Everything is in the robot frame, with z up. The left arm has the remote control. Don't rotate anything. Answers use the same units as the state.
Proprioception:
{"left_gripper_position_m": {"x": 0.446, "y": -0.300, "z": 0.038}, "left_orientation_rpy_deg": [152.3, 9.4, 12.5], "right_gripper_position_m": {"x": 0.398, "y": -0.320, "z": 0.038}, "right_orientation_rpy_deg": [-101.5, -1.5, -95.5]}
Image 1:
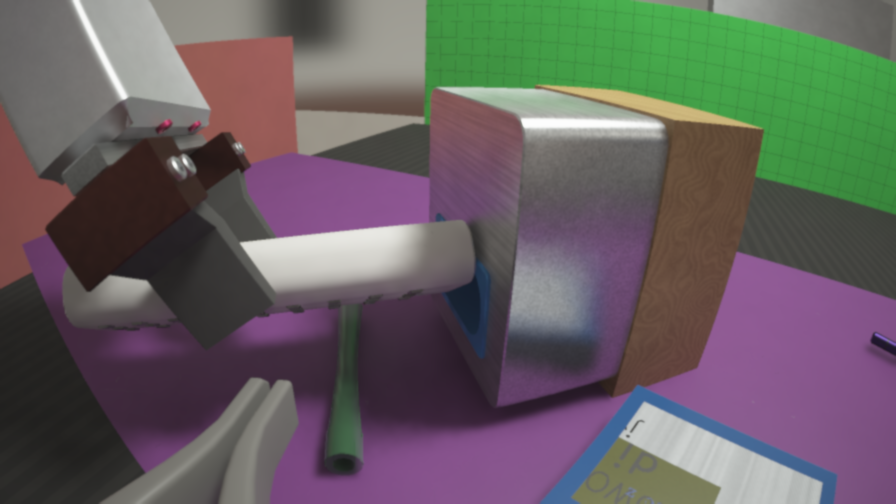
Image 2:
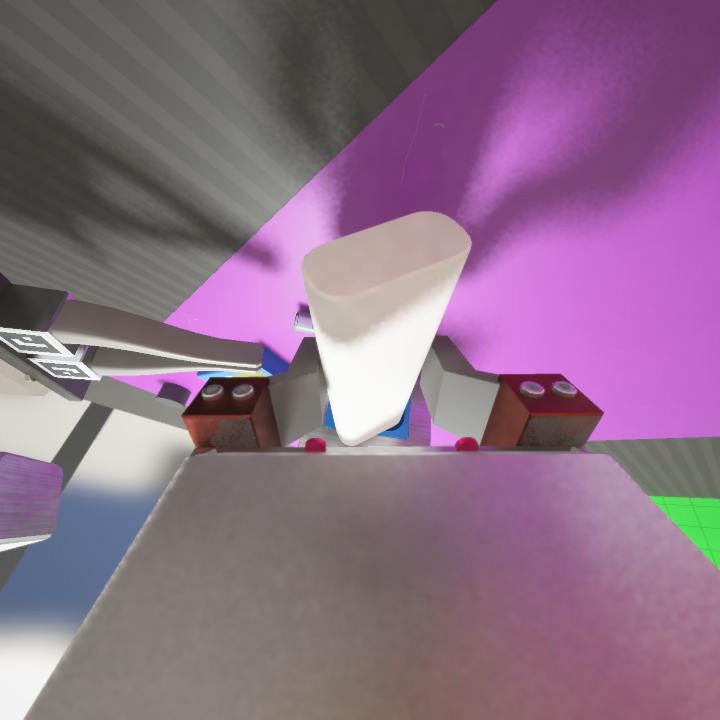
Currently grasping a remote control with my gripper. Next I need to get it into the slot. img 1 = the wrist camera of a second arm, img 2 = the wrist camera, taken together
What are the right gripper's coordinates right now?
{"x": 0.398, "y": -0.320, "z": 0.038}
